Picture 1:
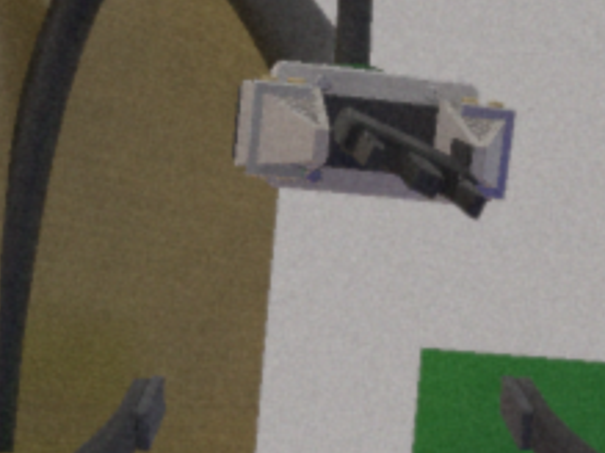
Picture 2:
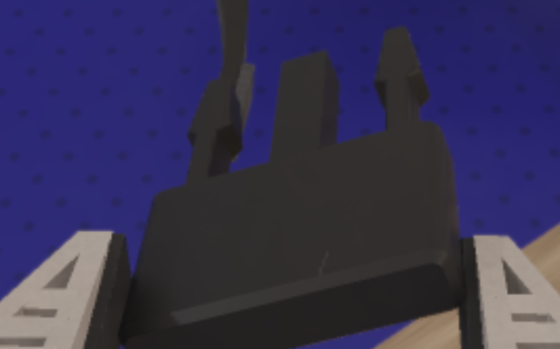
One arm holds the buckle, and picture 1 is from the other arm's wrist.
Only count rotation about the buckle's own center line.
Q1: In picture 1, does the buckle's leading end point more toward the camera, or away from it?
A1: toward
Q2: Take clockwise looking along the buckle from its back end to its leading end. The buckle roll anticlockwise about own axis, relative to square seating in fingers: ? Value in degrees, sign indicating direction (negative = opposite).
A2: +19
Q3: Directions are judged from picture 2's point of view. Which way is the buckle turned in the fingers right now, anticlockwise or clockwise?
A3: anticlockwise
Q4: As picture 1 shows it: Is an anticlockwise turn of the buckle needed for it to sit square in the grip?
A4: yes
